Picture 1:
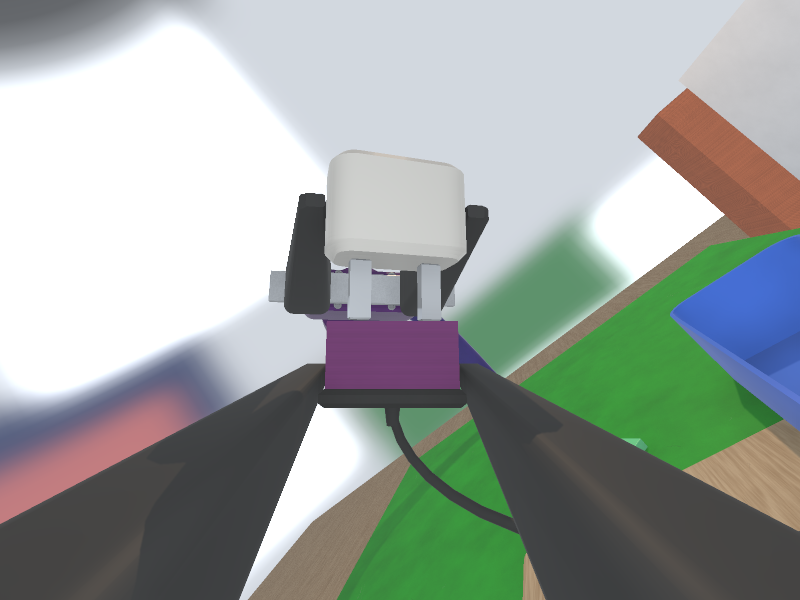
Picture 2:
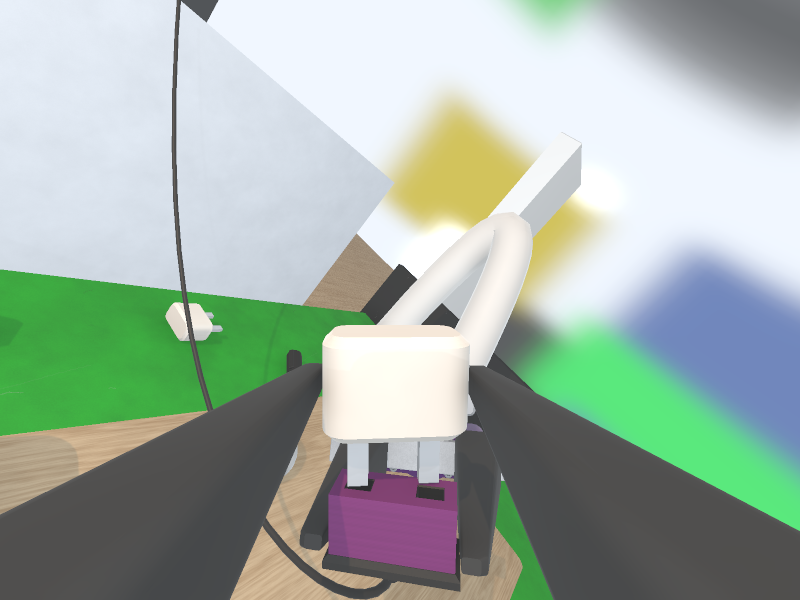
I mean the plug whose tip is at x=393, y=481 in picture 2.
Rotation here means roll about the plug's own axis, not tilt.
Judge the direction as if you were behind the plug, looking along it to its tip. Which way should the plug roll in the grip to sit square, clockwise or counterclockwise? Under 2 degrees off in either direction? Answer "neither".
clockwise
